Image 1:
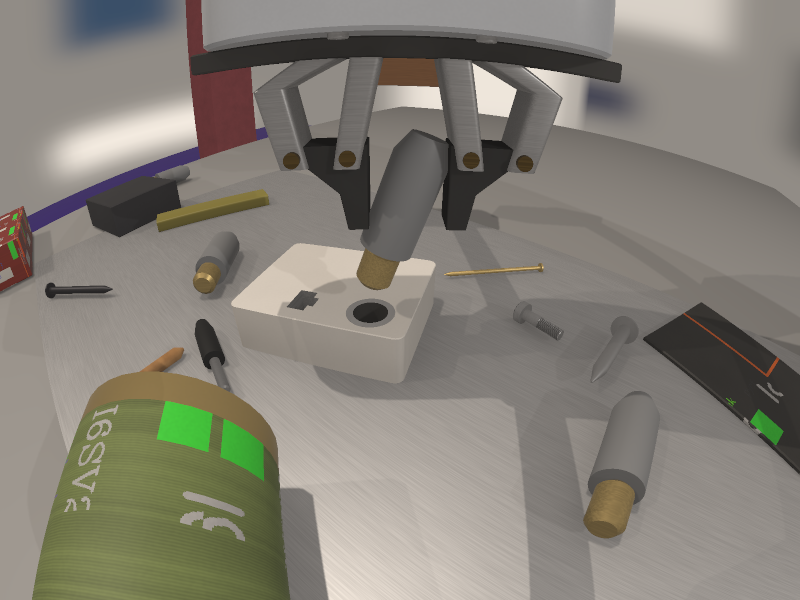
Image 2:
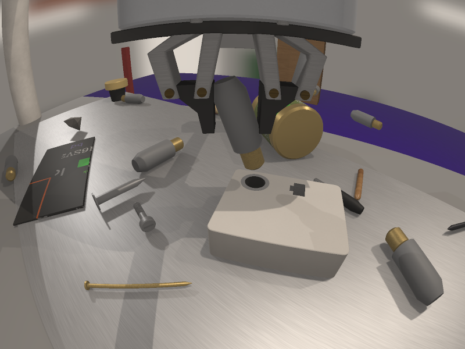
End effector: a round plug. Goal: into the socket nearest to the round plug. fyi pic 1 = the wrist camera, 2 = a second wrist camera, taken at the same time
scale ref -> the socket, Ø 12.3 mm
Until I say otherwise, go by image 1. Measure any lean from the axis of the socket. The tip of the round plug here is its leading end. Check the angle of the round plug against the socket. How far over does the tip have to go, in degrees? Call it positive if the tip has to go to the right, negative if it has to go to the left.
+20°
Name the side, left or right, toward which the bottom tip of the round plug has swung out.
left
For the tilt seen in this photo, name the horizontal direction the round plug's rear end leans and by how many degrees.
Right, 20°
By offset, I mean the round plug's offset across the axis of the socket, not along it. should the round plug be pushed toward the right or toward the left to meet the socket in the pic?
toward the left
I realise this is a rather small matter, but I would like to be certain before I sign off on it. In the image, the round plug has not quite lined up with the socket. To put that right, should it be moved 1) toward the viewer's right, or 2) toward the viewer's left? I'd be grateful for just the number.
2
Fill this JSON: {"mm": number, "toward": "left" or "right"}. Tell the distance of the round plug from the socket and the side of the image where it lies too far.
{"mm": 0.8, "toward": "right"}
